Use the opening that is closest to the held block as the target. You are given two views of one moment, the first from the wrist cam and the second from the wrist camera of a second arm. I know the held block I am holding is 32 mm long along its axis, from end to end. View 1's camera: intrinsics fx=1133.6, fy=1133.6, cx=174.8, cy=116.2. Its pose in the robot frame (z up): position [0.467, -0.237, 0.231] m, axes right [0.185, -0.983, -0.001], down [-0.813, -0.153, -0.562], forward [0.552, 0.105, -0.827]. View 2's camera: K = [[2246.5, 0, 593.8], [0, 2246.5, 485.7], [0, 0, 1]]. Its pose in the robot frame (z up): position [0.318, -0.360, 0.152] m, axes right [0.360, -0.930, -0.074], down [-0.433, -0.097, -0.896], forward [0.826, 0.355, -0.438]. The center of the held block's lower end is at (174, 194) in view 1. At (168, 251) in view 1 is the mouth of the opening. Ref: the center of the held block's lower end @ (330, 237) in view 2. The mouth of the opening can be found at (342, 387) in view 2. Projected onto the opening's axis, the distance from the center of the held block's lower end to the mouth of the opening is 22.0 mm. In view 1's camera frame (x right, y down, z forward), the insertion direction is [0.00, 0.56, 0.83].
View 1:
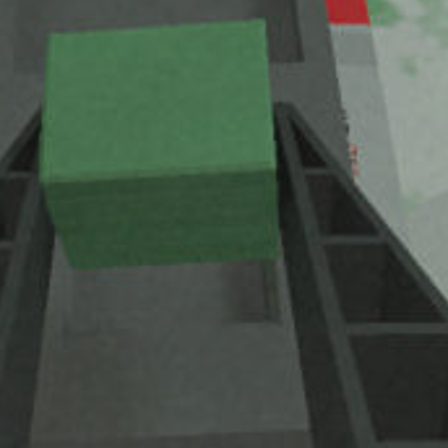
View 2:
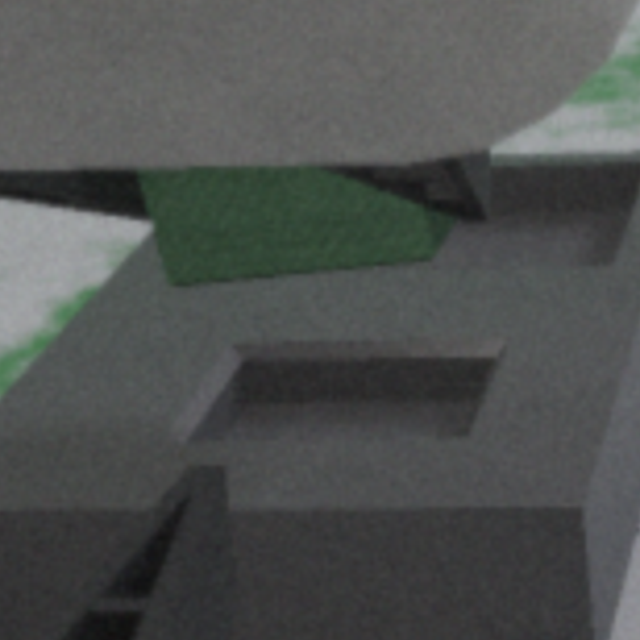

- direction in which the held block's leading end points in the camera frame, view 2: [0.17, 0.89, 0.43]
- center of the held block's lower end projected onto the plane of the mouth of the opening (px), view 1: (174, 250)
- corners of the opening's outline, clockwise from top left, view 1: (72, 189), (256, 181), (271, 317), (72, 326)
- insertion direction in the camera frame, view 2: [0.07, 0.90, 0.44]
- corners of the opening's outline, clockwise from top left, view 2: (240, 347), (495, 343), (455, 432), (178, 435)

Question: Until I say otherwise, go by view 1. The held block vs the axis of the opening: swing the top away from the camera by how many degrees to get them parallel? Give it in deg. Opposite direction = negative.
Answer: 1
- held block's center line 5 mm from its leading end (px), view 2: (322, 201)

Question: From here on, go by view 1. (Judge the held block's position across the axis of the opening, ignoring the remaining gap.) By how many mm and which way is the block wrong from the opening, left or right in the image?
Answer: 1 mm right

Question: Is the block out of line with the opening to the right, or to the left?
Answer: right

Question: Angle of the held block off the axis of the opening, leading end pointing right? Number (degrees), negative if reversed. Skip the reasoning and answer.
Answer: 5
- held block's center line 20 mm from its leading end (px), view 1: (162, 135)
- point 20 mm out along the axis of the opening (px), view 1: (167, 200)

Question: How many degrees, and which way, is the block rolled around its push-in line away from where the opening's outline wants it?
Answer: 2° clockwise.

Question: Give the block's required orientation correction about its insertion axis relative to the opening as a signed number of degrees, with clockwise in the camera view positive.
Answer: -2°
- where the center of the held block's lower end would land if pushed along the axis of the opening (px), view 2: (350, 387)
